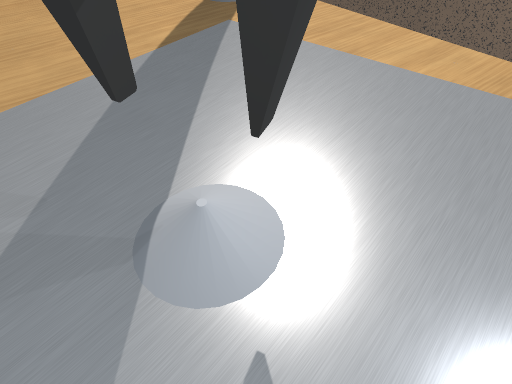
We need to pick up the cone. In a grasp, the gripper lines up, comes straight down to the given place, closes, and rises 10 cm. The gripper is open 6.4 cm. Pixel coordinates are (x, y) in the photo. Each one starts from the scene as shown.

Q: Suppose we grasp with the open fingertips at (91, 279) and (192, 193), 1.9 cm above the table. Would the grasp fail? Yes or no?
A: Yes

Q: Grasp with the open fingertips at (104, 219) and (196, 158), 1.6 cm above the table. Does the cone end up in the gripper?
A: No
